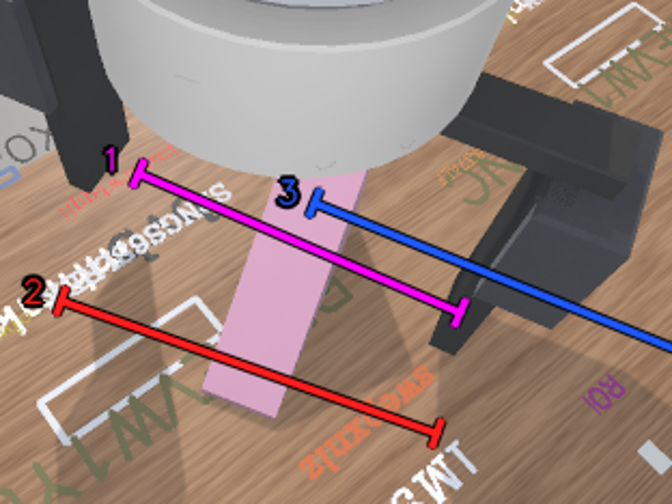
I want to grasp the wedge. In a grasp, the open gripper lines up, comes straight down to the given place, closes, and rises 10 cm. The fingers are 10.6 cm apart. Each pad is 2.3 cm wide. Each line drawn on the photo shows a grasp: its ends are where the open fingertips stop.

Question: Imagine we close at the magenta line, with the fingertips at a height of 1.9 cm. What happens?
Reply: It's held firmly, and lifts cleanly.
